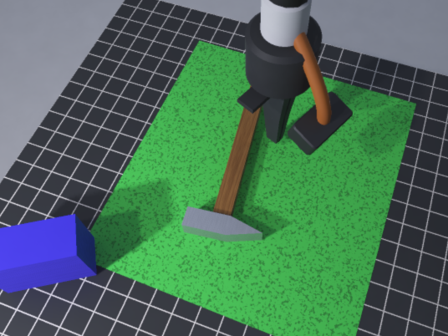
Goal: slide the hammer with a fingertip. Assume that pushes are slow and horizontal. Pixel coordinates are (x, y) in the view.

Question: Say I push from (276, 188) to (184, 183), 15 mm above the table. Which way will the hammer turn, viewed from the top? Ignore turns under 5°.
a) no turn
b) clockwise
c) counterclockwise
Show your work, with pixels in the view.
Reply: In the view, it goes mostly left.
The center of mass is at (220, 212).
The push's line passes above the center of mass.
Pushing left, above the center of mass, turns it counterclockwise.
Answer: c
